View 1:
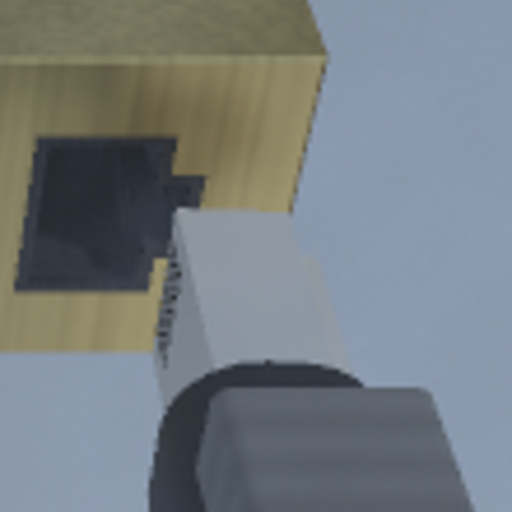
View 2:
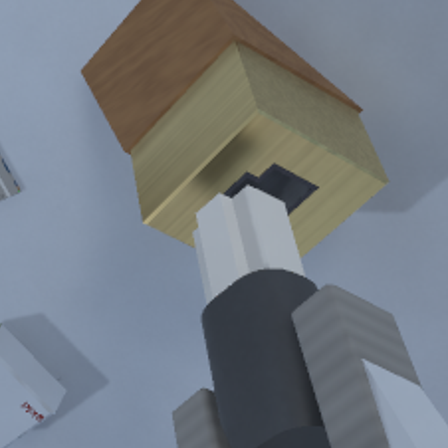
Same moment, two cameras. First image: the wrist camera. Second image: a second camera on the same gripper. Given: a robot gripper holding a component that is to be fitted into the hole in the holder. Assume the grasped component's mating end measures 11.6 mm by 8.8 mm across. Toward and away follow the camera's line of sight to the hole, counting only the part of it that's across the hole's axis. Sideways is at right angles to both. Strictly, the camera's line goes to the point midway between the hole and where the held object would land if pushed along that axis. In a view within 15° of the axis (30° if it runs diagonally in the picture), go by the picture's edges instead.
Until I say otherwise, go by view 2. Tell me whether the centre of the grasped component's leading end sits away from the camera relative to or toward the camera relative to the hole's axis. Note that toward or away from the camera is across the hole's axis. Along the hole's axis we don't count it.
Toward

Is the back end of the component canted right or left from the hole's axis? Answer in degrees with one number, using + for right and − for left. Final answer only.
-1.5

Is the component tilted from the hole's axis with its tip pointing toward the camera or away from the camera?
Toward

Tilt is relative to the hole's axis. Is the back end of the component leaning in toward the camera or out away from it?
away
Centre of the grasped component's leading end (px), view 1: (218, 281)
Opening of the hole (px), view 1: (93, 216)
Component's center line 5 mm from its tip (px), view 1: (231, 336)
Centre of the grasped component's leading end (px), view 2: (237, 216)
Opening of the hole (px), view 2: (264, 204)
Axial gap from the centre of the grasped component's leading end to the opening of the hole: 6 mm
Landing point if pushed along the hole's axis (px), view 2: (229, 187)
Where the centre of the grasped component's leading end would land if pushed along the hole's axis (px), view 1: (198, 214)
